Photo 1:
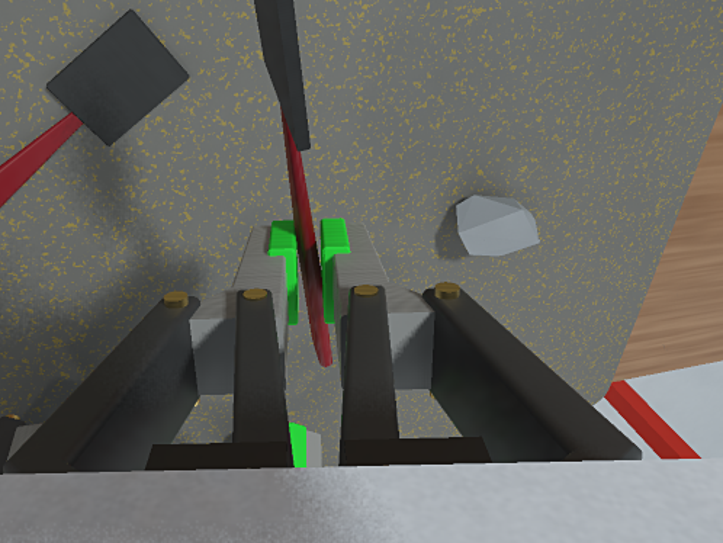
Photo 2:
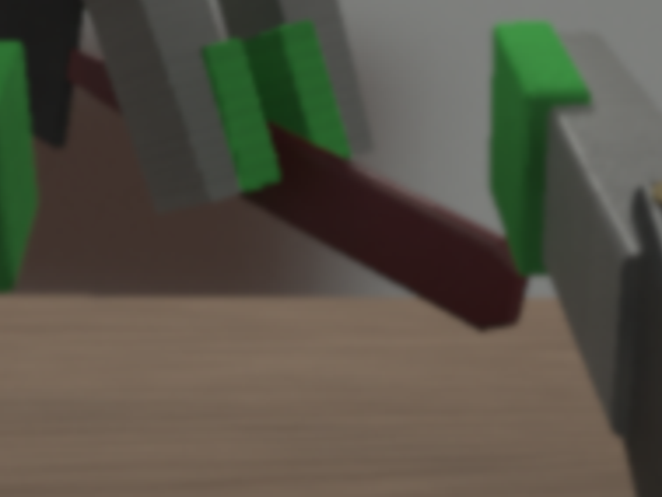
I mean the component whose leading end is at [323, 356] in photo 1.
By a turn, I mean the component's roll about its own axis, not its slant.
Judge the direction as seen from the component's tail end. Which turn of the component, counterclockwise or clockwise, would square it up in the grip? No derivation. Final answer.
Clockwise
